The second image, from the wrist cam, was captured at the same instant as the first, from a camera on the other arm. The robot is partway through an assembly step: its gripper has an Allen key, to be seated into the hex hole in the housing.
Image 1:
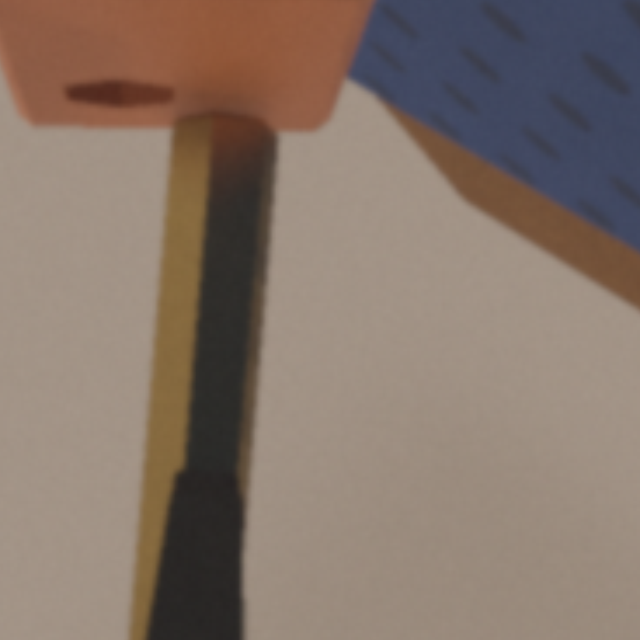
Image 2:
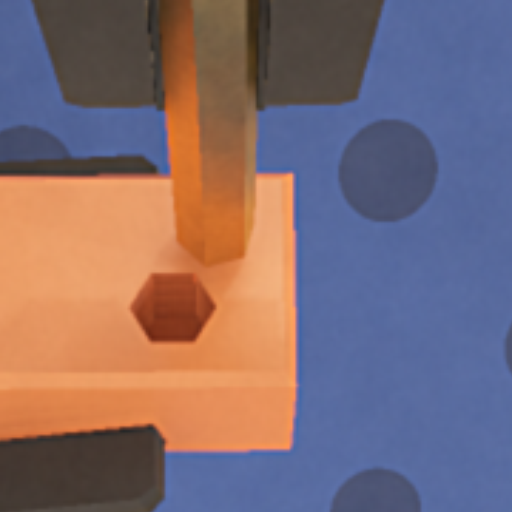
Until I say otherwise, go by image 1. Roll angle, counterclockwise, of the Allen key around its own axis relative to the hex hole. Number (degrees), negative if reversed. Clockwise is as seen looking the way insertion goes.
15
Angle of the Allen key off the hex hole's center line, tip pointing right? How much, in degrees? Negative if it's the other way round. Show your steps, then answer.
Tip at (226, 123)
20 mm back along its center line: (201, 424)
If it were straight, that would be at (219, 425)
The difference has a component of 18.0 px left
At about 15.12 px/mm, that's 18.0 / 15.12 = 1.2 mm
Its tail end leans asin(1.2 / 20) = 3° that way, so its tip points right
Final answer: 3
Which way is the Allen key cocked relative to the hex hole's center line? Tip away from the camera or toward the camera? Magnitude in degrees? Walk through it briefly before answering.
If it were straight, the Allen key would be seen about 78° from end-on
It's seen about 77° from end-on
Its tail end leans 78 - 77 = 1° toward the camera, so its tip points away from the camera
Final answer: 1 degree away
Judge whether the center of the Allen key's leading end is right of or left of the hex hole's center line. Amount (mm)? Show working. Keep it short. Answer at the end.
Tip at (226, 123), hex hole at (119, 94)
Gap along the axis ≈ 0.8 mm
Pushed straight in, it lands at (227, 110)
Its miss has a component of 108.0 px right
Scale that way ≈ 15.36 px/mm
Offset = 108.0 / 15.36 = 7.0 mm
Final answer: 7.0 mm right
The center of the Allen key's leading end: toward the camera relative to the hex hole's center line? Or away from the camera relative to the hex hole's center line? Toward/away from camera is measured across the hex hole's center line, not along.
Away
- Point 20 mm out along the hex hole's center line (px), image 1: (111, 406)
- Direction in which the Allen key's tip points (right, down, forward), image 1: [0.08, -1.00, 0.00]
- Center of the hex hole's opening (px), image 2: (172, 307)
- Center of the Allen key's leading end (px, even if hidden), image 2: (216, 233)
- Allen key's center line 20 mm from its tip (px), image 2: (212, 117)
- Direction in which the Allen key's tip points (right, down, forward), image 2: [0.02, 0.22, 0.98]
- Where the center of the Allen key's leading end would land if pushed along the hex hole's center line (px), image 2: (216, 238)
